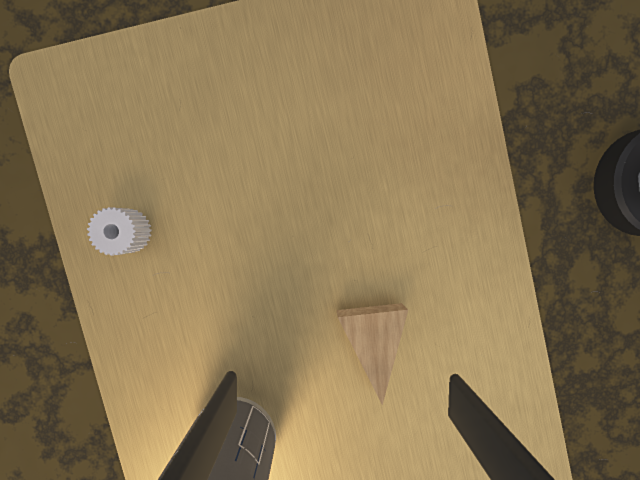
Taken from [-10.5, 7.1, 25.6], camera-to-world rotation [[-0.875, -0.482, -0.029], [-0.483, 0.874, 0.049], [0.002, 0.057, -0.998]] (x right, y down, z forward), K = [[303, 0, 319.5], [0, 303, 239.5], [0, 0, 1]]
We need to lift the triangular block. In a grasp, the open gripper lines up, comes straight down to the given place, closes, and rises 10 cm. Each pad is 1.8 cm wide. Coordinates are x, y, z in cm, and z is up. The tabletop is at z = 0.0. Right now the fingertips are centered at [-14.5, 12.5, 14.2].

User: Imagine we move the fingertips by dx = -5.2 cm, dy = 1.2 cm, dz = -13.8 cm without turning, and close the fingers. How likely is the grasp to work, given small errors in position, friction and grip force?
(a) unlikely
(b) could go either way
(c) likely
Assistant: b

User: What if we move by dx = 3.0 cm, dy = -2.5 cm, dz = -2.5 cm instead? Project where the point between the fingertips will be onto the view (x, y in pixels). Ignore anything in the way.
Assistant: [308, 287]

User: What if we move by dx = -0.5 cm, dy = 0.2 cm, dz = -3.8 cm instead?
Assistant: [343, 360]

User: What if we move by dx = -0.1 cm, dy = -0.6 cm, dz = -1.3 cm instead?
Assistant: [348, 366]
